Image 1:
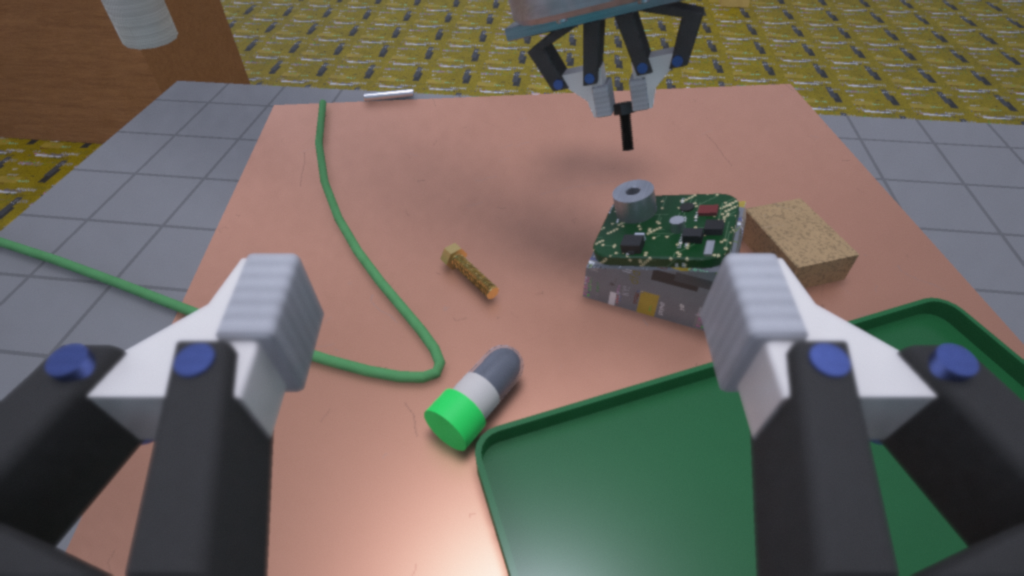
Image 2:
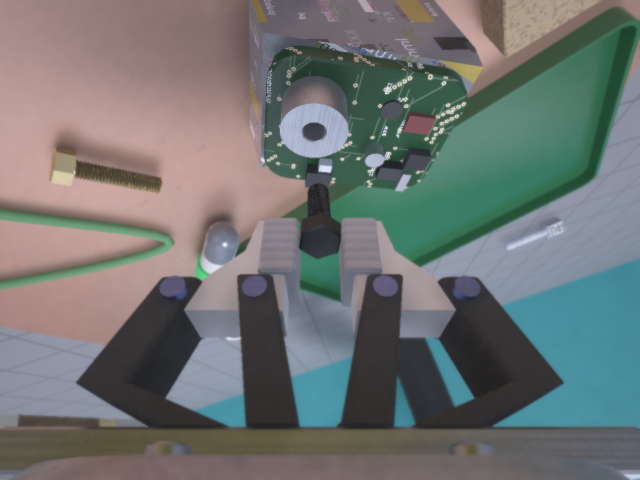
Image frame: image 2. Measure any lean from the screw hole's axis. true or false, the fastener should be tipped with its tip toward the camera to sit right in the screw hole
true
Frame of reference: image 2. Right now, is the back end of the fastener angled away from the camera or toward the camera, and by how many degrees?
Toward the camera, 19 degrees
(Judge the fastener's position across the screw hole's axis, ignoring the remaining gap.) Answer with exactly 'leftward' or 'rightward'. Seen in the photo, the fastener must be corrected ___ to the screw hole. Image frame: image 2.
leftward
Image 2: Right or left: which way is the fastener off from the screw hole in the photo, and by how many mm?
Right, 1.3 mm
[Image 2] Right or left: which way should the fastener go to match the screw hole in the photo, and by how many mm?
Left, 1.3 mm
